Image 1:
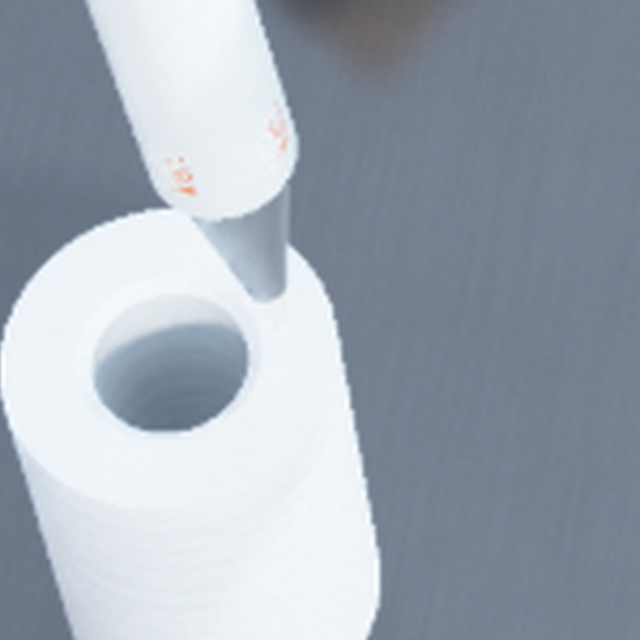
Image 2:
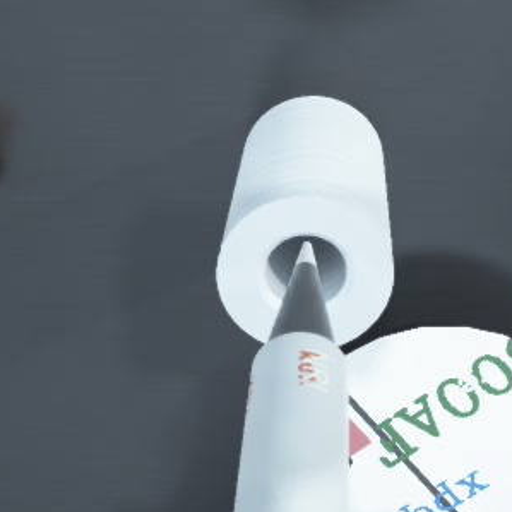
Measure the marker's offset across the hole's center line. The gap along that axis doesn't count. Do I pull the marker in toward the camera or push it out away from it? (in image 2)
Push it out away from the camera, 10.9 mm.

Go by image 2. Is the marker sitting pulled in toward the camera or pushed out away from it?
Pulled in toward the camera, 10.9 mm.

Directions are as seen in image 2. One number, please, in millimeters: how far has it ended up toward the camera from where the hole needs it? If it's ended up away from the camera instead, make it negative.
+10.9 mm

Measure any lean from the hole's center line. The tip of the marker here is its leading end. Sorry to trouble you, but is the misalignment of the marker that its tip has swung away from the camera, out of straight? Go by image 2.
No

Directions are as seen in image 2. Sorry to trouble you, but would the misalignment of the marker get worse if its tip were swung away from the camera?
No

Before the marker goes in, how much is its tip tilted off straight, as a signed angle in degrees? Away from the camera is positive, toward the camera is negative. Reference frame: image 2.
-4°
